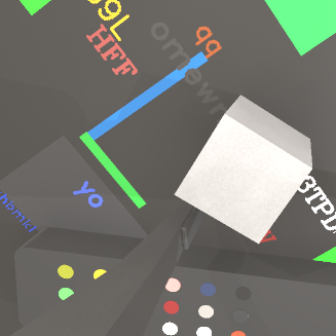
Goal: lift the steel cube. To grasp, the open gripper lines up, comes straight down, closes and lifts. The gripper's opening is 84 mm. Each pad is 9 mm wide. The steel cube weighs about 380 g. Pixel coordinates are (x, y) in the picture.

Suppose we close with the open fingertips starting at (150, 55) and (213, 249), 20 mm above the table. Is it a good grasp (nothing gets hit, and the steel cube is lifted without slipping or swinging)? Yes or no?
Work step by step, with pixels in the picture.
Way in: clear.
The fingers overlap it by 16 mm from their tips.
They only catch its edge, so the first finger pushes it aside.
Answer: No
